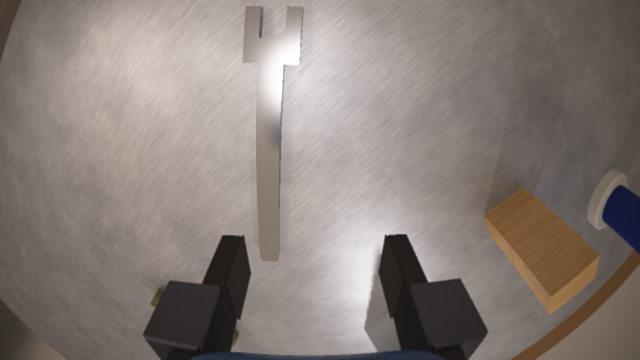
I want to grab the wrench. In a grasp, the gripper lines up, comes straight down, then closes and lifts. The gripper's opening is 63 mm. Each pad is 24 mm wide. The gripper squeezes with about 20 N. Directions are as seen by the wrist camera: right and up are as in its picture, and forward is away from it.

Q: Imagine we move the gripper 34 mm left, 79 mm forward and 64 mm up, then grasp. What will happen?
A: It's held firmly, and lifts cleanly.

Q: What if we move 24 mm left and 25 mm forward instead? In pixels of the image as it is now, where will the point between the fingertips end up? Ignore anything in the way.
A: (272, 243)

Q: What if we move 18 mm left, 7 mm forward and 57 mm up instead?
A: (277, 134)
